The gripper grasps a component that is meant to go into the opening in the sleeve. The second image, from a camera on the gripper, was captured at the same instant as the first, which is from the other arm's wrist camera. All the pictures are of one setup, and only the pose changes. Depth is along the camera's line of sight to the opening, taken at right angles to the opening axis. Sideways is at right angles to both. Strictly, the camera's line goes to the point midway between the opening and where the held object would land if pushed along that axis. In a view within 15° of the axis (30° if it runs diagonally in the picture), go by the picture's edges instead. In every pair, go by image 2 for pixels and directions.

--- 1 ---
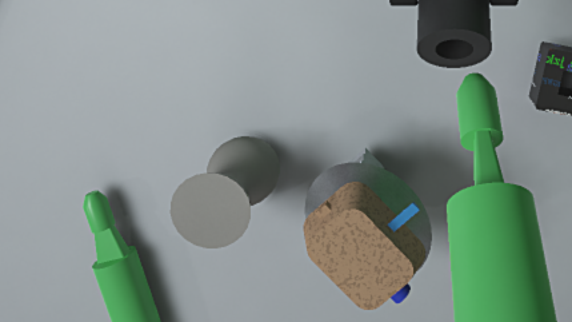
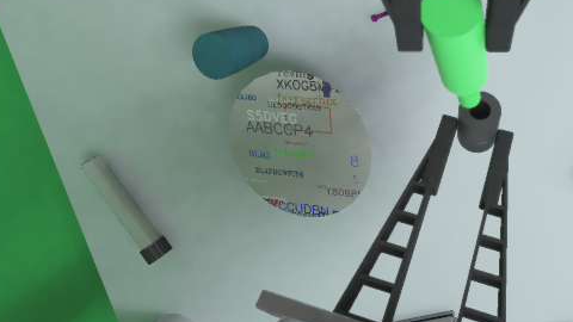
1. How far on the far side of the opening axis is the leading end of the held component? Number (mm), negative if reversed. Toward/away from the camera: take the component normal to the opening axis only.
-1

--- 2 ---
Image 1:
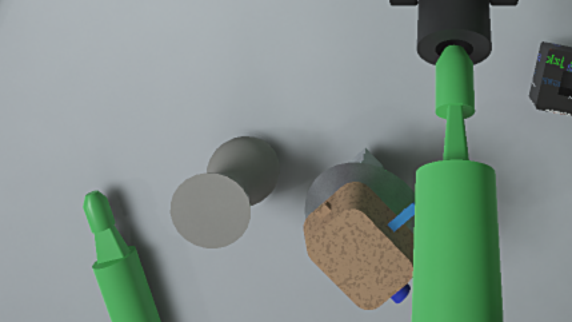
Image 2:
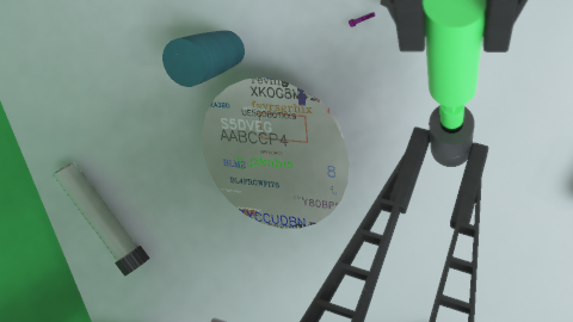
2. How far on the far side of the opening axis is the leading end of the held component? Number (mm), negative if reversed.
0

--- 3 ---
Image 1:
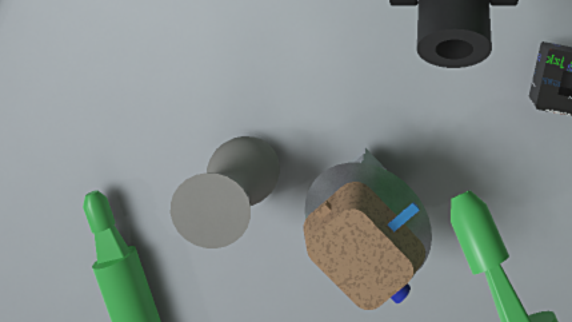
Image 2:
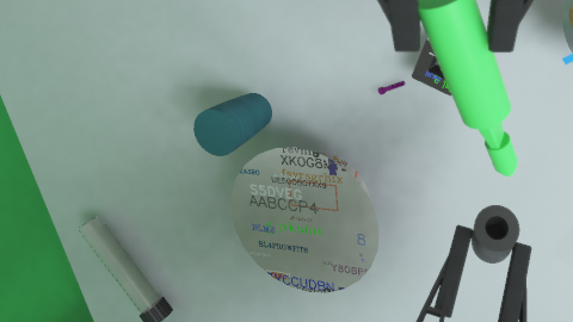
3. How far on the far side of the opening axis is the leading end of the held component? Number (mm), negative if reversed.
12

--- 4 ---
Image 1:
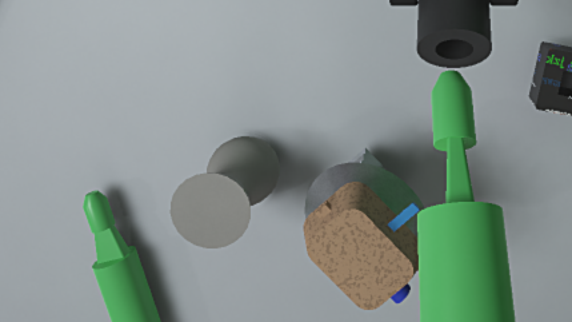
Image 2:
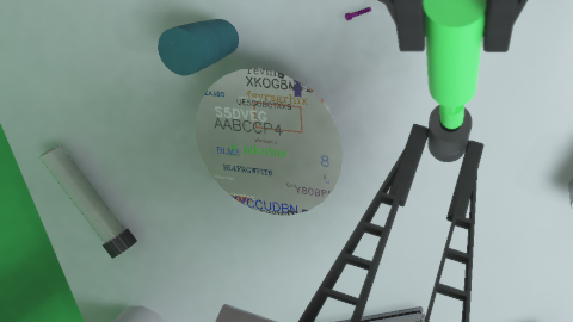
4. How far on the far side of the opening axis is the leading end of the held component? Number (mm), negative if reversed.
-4

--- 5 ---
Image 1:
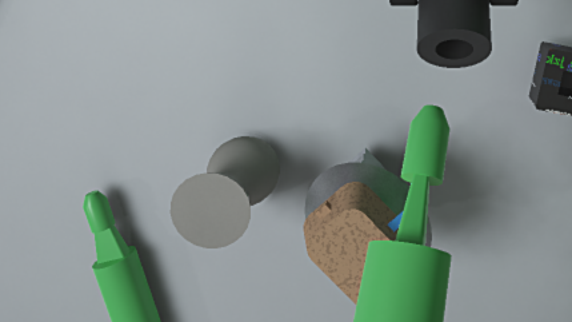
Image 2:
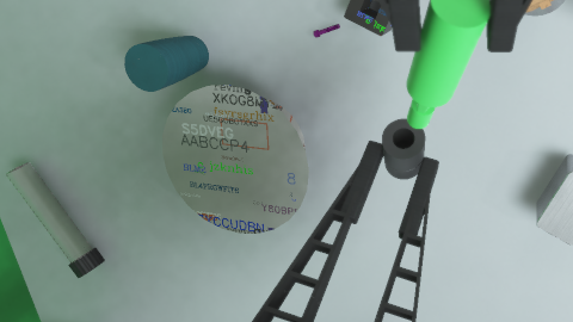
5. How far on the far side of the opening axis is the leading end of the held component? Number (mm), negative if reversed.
0

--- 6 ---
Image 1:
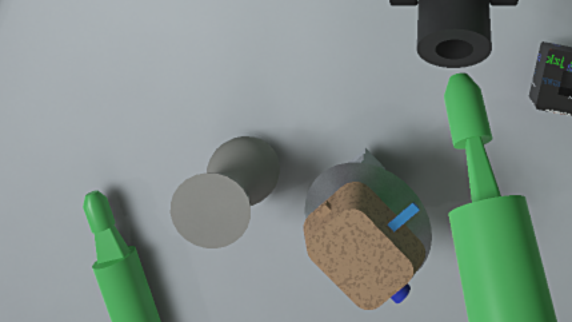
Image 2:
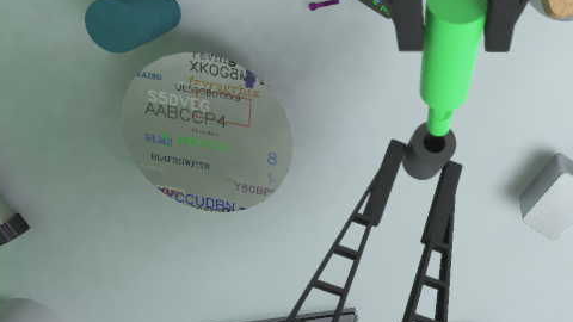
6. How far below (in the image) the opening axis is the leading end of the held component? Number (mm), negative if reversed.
-3
